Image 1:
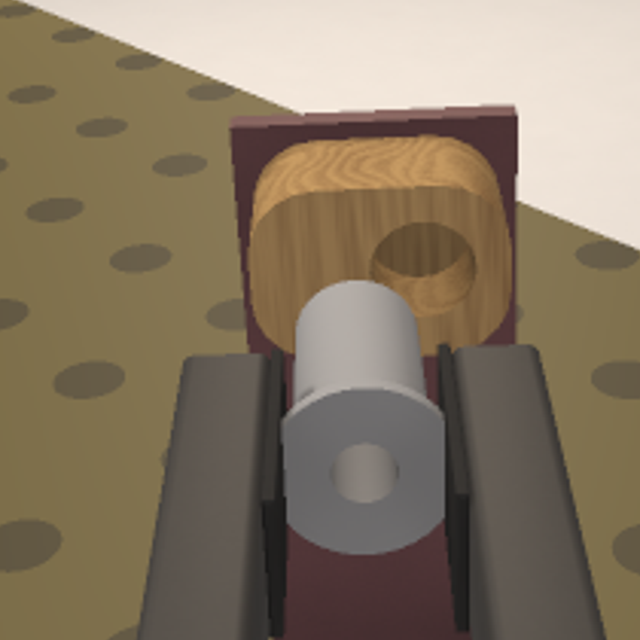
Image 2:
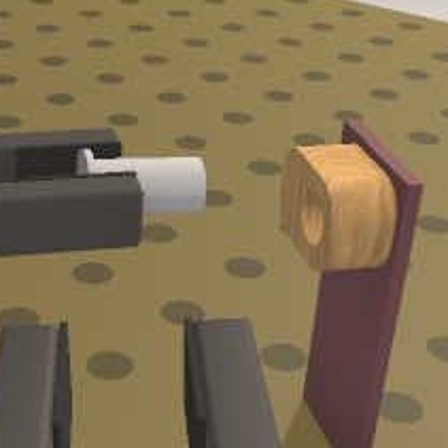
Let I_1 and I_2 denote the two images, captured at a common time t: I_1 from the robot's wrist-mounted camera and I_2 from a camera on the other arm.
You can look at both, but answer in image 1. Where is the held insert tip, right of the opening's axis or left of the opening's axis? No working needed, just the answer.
left
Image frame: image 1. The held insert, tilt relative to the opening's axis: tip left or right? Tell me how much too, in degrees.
1.0 degrees left
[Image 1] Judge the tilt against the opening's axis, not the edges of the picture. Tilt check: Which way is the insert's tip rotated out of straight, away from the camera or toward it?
The tip is rotated 2.7° away from the camera.
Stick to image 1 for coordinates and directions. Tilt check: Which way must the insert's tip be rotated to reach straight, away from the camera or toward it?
The tip must be rotated 2.7° toward the camera.
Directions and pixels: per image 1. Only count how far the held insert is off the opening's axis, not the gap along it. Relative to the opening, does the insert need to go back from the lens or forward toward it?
Back from the lens, 8 mm.
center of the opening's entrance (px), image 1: (423, 270)
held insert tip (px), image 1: (356, 335)
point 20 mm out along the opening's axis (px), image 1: (430, 335)
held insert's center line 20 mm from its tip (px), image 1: (361, 412)
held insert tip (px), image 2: (197, 185)
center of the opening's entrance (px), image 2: (312, 216)
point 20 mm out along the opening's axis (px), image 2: (245, 221)
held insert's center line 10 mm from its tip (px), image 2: (164, 186)
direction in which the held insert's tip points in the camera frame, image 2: [0.97, -0.04, 0.23]
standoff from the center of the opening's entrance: 32 mm
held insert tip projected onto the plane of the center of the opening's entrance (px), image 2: (302, 178)
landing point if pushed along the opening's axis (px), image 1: (353, 229)
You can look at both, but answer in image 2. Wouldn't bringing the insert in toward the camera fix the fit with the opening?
Yes
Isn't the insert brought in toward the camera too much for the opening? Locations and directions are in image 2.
No
